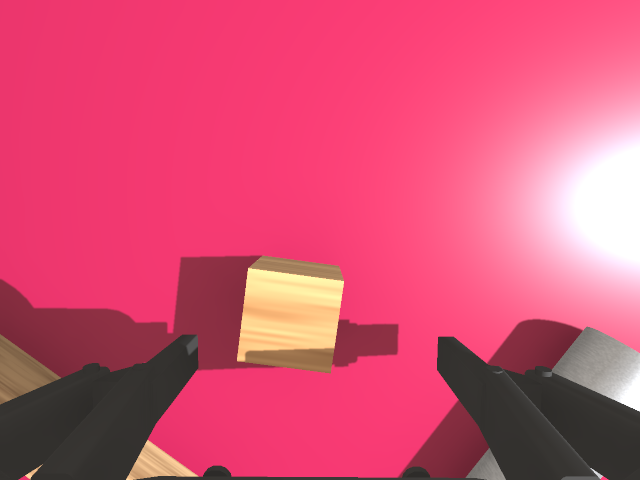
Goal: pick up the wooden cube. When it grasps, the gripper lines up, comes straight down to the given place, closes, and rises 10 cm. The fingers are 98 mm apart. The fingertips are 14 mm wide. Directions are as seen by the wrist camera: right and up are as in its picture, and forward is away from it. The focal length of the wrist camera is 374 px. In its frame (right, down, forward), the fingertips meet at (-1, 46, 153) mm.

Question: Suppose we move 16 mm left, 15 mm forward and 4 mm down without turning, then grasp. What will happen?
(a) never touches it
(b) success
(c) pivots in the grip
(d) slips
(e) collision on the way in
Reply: d

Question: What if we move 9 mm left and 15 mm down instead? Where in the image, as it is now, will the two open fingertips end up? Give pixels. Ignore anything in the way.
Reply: (176, 387) and (415, 389)

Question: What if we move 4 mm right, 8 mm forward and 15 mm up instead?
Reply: (212, 311) and (440, 312)

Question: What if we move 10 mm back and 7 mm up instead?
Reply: (189, 339) and (445, 341)
